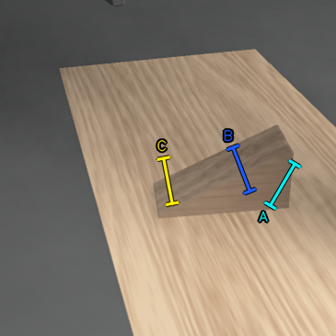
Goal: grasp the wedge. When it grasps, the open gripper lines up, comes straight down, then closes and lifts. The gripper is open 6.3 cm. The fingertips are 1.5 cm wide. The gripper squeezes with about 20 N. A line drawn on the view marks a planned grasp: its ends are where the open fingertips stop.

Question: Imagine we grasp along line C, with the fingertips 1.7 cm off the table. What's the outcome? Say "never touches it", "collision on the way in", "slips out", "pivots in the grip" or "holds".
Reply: never touches it
